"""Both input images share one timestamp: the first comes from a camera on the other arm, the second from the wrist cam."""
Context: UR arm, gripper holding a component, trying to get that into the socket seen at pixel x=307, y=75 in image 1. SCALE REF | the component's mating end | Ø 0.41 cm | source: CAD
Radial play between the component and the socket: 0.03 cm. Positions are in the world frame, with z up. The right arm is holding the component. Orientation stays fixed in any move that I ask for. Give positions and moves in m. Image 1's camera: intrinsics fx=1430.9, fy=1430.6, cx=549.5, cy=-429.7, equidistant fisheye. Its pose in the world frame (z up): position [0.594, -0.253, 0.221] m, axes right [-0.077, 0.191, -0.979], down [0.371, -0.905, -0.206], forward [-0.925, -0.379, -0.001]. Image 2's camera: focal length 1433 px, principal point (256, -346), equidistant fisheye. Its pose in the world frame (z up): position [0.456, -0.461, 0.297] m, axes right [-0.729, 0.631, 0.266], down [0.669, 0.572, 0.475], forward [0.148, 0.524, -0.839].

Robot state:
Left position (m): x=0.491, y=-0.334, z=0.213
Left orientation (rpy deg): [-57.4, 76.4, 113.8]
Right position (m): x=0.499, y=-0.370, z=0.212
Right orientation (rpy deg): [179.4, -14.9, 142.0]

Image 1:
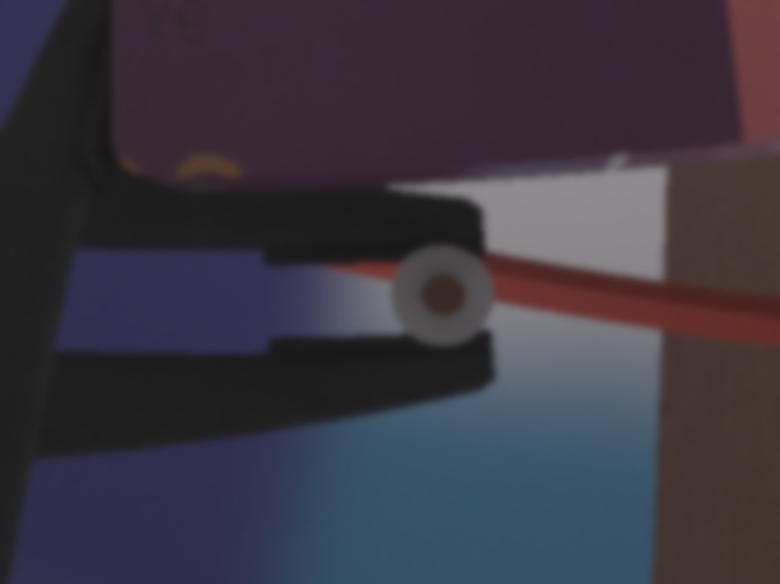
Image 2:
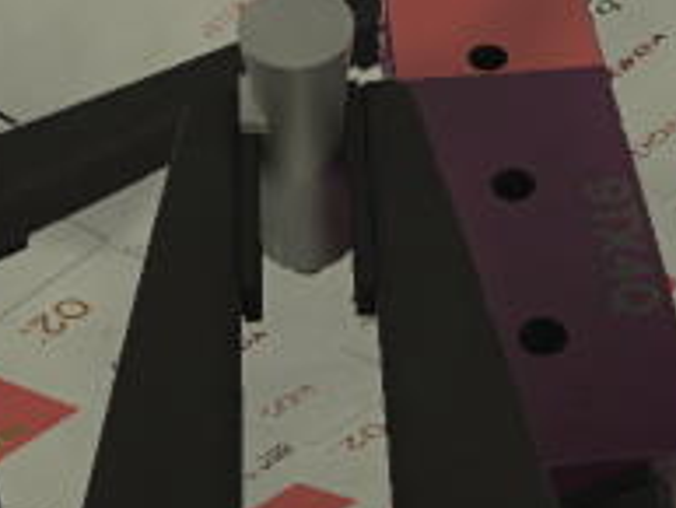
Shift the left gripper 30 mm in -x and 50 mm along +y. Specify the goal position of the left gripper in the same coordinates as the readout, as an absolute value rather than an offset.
x=0.461, y=-0.284, z=0.213

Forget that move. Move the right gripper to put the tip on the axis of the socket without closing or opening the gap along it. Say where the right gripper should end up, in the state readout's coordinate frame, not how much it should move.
x=0.485, y=-0.360, z=0.228
